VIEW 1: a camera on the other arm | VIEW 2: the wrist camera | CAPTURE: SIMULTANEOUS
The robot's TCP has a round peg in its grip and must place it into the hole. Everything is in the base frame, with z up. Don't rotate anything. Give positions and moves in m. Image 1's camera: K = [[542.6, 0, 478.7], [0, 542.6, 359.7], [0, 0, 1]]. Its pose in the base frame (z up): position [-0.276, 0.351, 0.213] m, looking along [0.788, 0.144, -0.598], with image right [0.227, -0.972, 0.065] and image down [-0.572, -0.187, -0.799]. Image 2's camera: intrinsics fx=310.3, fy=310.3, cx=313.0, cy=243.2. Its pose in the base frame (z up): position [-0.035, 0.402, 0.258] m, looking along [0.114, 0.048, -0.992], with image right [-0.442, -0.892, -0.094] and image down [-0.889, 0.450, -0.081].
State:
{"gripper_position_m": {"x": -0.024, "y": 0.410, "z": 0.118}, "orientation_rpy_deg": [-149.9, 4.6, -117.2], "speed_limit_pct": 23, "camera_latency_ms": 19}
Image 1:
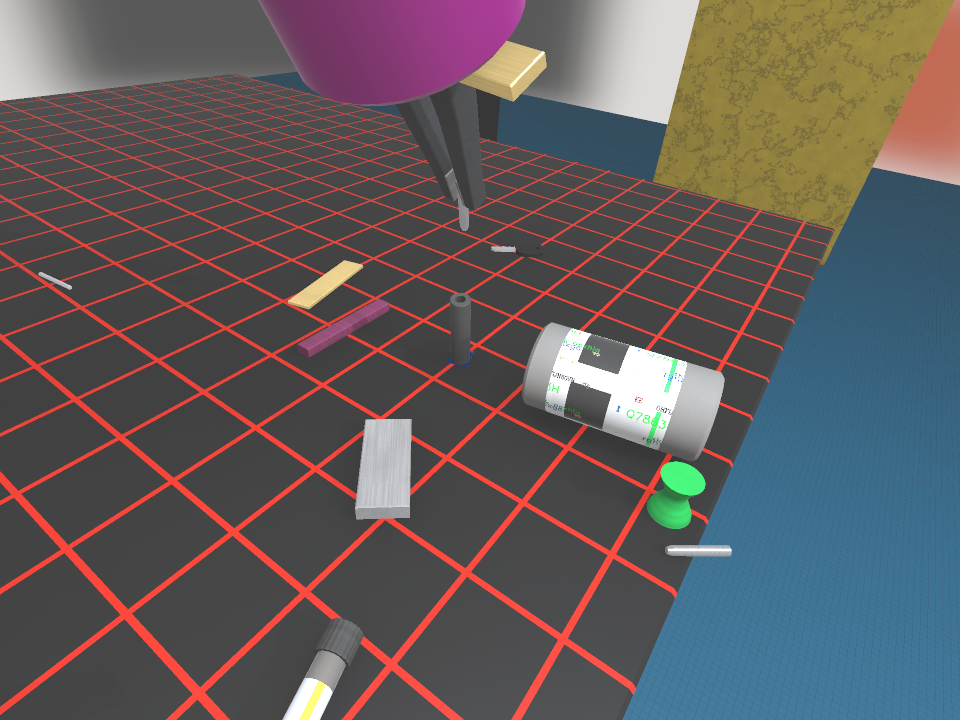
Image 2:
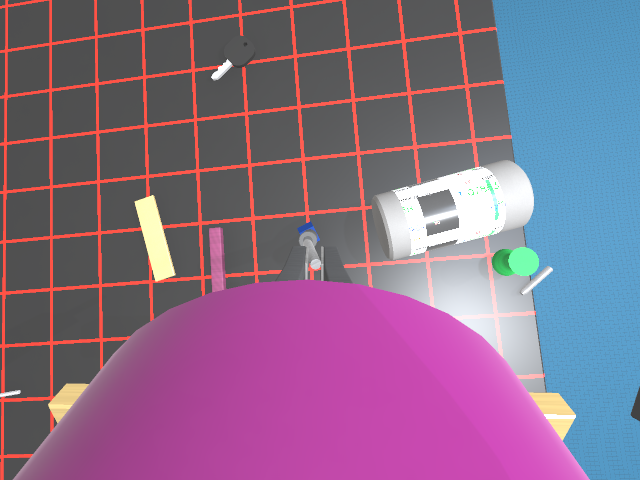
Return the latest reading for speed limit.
23%
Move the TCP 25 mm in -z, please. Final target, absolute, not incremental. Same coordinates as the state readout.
{"x": -0.024, "y": 0.410, "z": 0.093}
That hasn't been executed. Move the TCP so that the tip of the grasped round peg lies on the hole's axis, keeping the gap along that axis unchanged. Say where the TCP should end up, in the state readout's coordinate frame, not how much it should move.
{"x": -0.026, "y": 0.412, "z": 0.118}
